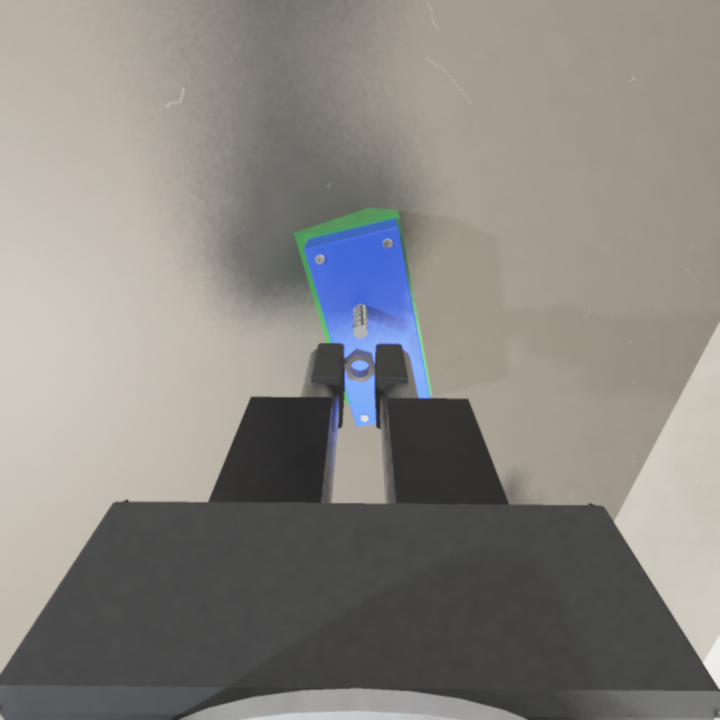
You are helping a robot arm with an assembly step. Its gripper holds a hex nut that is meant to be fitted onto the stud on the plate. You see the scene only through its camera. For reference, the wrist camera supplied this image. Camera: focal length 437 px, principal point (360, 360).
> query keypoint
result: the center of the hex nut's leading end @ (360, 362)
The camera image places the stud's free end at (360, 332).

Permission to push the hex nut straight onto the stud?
Yes. It's lined up and straight, so guide it straight on.
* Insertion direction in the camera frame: [0.00, -0.48, 0.88]
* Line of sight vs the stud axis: 25 degrees

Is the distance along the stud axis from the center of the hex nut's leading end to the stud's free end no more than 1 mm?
No
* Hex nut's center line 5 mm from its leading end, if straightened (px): (359, 369)
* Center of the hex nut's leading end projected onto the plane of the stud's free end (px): (360, 332)
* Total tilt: 0 degrees
